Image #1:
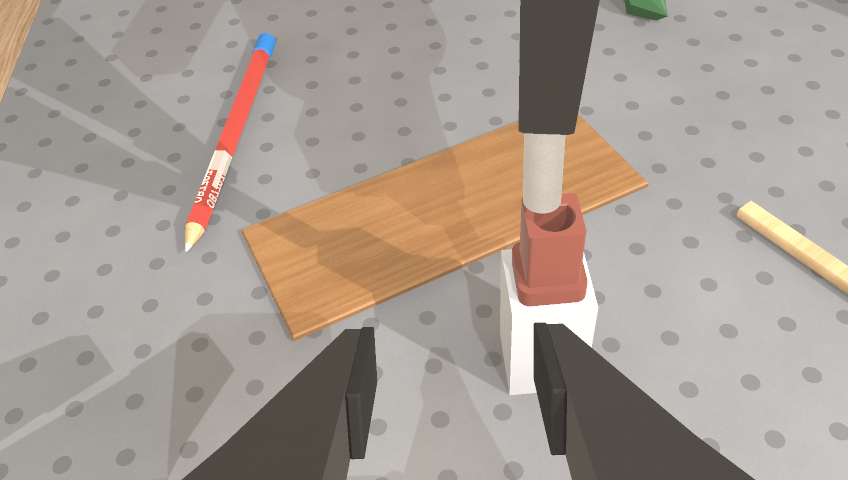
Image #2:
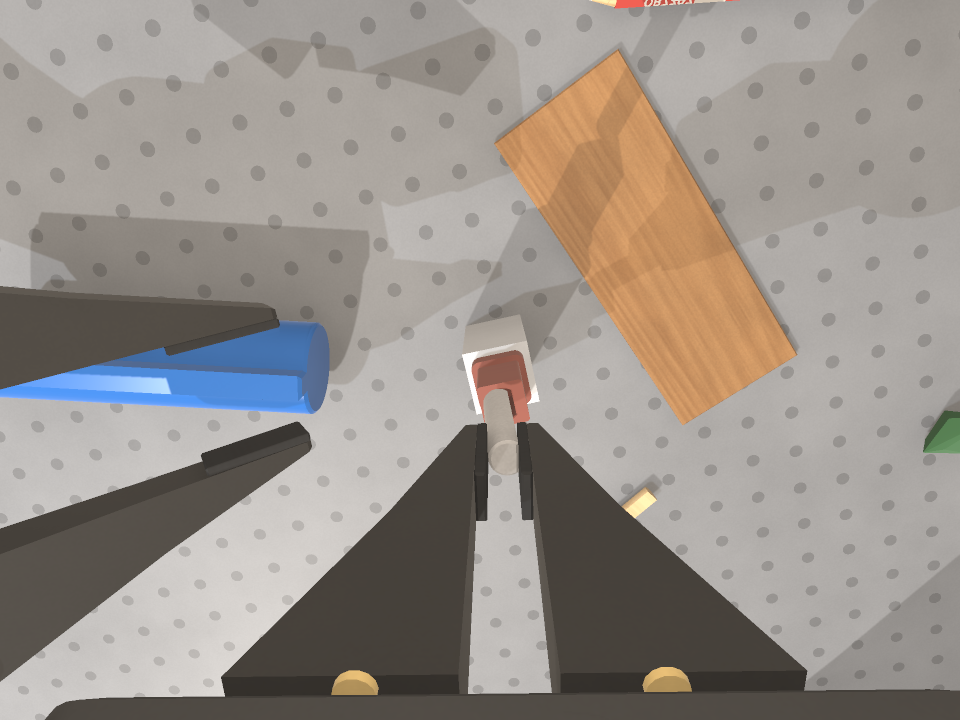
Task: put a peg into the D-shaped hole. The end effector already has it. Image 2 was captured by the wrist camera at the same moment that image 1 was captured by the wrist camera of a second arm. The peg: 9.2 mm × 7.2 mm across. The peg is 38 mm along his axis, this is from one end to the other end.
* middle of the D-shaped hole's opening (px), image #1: (553, 215)
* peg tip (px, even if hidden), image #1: (541, 201)
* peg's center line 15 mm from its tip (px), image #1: (543, 155)
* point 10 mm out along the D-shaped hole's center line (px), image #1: (555, 187)
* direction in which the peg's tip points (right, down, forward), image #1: [0.08, 0.68, 0.73]
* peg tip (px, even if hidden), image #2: (498, 402)
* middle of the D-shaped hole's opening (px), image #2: (503, 404)
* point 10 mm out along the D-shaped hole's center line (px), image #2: (504, 417)
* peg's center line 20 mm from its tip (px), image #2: (502, 428)
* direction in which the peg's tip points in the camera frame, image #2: [-0.03, -0.28, 0.96]
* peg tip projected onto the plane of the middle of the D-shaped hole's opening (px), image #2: (498, 395)
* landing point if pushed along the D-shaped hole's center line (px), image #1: (540, 219)

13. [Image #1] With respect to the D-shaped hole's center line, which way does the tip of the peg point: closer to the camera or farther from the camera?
closer

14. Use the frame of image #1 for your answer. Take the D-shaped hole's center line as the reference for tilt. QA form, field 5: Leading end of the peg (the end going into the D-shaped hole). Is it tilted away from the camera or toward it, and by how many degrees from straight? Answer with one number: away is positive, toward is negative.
-2°

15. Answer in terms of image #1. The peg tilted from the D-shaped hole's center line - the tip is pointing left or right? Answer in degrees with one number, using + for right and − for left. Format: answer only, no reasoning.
1

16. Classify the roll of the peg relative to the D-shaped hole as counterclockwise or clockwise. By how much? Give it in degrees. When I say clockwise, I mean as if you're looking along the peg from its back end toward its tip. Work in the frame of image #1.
11 degrees clockwise

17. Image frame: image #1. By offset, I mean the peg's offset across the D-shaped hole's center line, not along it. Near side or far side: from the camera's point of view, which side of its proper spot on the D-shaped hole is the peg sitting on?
Near side

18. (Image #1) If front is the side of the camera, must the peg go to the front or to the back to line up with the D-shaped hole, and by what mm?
To the back, 2 mm.

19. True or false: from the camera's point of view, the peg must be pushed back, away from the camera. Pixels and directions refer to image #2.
True

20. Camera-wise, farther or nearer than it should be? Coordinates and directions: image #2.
Nearer
